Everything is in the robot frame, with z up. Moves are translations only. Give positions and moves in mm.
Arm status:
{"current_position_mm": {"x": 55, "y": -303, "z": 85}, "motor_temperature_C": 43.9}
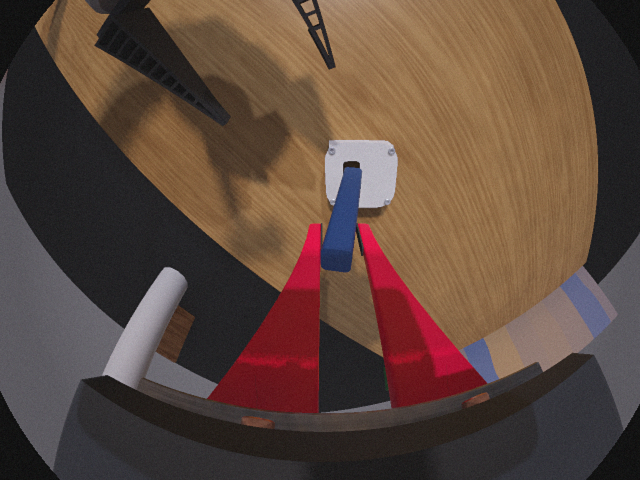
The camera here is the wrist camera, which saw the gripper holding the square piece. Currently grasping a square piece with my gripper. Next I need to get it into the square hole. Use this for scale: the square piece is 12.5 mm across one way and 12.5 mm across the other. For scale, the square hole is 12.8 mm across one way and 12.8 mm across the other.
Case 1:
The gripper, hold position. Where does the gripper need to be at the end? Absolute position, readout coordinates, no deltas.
{"x": 55, "y": -303, "z": 85}
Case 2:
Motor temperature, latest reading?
43.9 C
